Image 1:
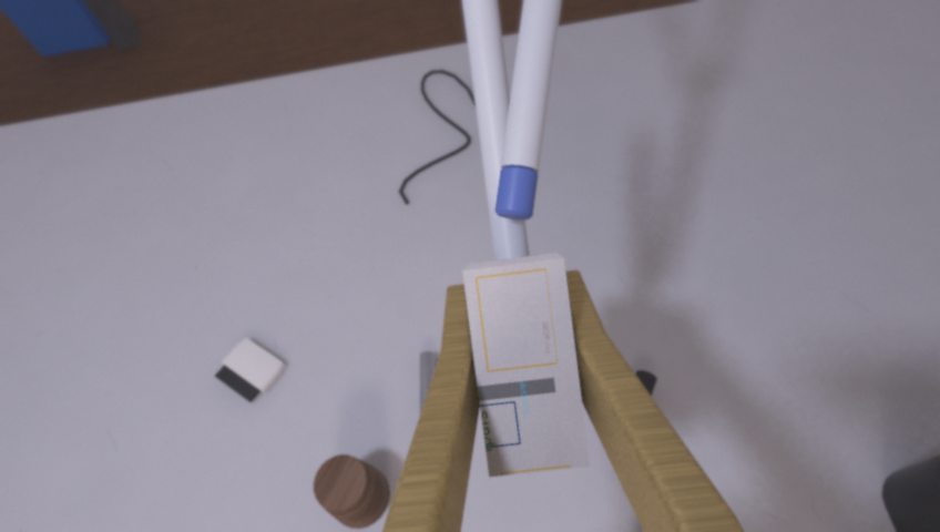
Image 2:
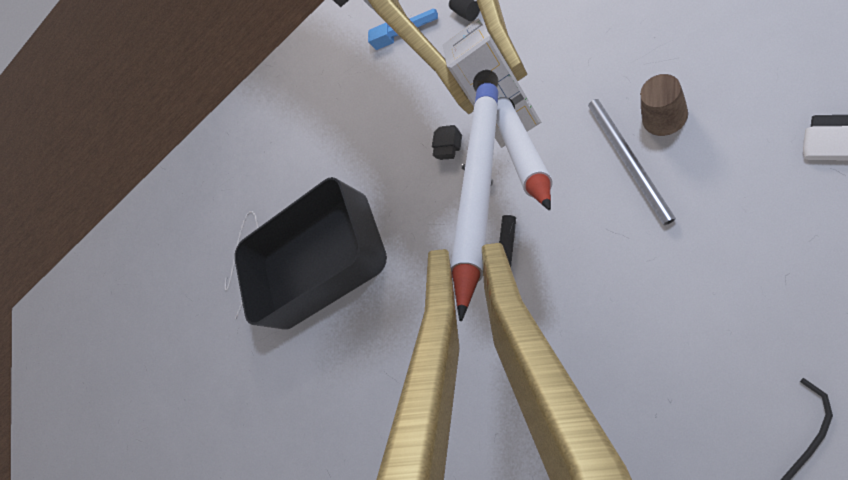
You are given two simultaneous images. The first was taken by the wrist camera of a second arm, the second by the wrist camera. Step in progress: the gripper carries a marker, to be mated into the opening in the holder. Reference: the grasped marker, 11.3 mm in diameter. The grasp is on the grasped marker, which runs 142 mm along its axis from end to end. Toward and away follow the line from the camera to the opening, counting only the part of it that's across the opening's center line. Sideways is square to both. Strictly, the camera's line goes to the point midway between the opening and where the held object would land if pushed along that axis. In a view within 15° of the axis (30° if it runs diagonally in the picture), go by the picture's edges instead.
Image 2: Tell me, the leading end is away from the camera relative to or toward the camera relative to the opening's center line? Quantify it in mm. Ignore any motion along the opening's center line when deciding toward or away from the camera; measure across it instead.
away, 1 mm

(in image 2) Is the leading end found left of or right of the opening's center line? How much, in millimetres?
left, 1 mm

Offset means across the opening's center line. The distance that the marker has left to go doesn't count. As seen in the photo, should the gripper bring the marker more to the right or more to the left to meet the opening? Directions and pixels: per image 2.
It should bring it more to the right.

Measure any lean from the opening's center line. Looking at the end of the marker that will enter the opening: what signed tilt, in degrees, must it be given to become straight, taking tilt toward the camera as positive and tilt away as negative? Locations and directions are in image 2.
-7°

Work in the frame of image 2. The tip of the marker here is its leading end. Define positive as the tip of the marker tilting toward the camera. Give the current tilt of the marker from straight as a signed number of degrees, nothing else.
7

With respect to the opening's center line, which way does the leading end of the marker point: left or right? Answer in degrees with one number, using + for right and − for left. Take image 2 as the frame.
+14
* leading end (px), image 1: (513, 217)
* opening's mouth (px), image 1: (514, 258)
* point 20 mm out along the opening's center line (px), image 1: (505, 190)
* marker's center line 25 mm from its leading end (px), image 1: (524, 134)
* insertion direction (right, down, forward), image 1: [0.13, 0.99, 0.01]
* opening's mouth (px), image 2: (485, 82)
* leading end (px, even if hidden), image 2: (487, 92)
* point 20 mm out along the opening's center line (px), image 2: (490, 93)
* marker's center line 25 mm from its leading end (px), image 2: (484, 118)
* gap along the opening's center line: 12 mm
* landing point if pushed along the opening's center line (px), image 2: (484, 86)
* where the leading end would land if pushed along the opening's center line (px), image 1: (518, 257)

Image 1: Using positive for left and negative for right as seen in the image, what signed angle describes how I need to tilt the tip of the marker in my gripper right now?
-15°

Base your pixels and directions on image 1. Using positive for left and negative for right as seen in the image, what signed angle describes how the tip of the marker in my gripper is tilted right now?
15°

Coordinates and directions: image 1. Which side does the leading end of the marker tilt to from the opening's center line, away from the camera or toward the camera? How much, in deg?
toward, 5°

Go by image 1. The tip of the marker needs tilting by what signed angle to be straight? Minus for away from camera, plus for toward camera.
-5°
